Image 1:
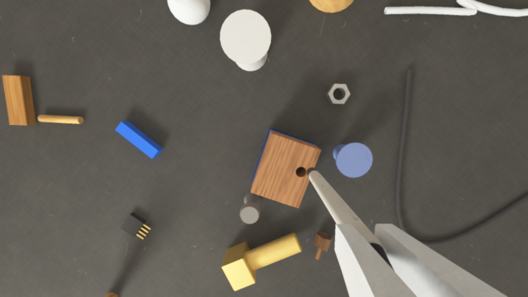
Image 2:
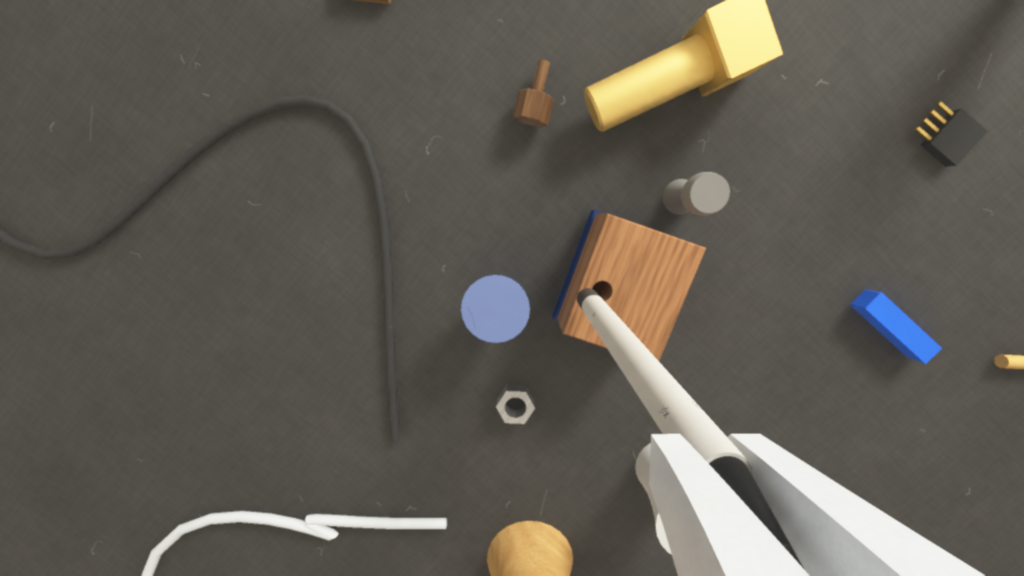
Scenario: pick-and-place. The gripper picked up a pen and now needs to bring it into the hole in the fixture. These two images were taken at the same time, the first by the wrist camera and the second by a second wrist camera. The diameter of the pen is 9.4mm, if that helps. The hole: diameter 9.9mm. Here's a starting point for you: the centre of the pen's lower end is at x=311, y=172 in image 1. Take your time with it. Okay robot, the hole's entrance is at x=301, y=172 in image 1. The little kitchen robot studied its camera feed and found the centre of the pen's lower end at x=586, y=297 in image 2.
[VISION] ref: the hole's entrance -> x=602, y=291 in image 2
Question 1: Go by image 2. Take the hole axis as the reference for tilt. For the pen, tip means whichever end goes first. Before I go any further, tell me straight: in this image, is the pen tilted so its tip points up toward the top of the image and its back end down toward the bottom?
Yes

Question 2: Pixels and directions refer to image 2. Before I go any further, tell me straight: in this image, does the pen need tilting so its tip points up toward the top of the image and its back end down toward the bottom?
No

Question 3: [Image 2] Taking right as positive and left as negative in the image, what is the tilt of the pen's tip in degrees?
-2°

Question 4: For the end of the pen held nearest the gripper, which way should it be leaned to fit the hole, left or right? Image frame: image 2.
left
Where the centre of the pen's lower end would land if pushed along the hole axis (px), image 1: x=310, y=170
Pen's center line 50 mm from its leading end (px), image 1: x=323, y=188
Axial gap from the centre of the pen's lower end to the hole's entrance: 0.0074 m
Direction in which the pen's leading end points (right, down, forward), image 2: [-0.02, -0.22, 0.98]

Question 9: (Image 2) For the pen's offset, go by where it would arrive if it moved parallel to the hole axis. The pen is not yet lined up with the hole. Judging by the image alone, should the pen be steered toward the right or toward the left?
Toward the right

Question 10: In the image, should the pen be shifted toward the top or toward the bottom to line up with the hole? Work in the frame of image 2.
Toward the top

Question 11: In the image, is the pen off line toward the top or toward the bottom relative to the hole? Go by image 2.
Toward the bottom
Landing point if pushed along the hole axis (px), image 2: x=584, y=294
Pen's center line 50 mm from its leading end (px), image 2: x=613, y=332
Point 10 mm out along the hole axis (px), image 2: x=606, y=294
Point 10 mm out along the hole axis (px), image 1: x=302, y=175

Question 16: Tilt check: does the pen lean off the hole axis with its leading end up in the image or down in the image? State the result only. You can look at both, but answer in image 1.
Down

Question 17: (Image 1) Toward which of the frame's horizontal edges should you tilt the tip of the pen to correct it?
Toward the top edge
